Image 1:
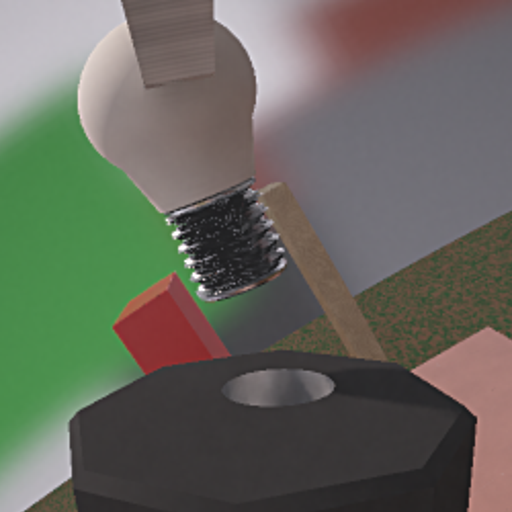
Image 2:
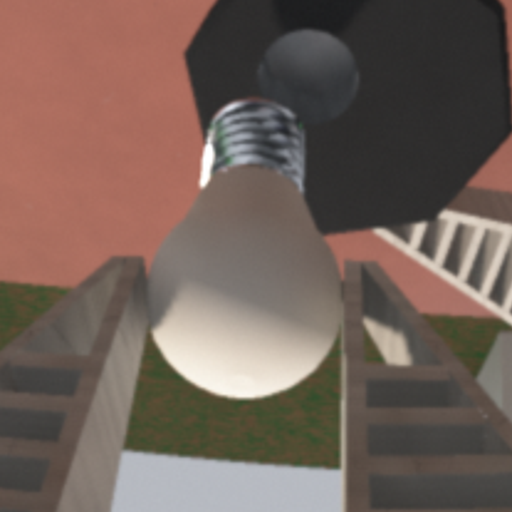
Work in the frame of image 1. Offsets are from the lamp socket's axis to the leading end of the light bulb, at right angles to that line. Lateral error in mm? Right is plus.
-4 mm
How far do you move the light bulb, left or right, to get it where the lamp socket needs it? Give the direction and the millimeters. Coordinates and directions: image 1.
4 mm right
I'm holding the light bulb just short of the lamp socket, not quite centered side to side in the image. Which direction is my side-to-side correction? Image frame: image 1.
Rightward.
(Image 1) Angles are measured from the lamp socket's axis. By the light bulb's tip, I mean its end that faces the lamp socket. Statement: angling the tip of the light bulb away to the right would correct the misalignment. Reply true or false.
false
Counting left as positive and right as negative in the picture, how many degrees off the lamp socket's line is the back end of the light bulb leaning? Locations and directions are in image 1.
18.8°
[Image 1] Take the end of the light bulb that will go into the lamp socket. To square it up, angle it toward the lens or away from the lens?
Toward the lens
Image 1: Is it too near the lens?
No
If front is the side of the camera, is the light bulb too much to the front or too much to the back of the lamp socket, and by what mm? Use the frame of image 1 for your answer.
Too much to the back, 6 mm.
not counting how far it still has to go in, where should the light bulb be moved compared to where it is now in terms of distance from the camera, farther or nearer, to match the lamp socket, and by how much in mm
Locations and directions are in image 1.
nearer, 6 mm
